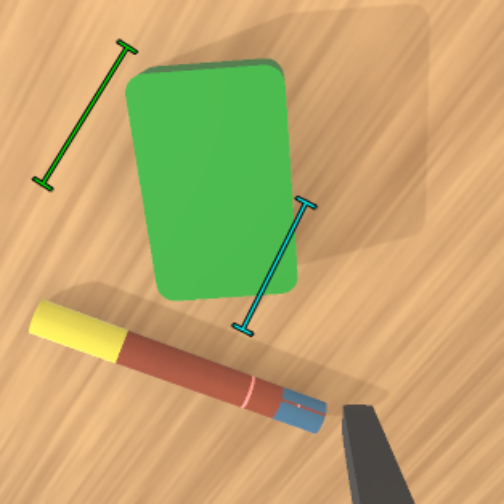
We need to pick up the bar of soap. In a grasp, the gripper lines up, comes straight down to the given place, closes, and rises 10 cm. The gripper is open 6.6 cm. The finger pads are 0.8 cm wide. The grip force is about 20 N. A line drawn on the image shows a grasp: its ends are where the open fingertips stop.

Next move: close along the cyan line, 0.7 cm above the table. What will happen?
It slips out as the fingers close.
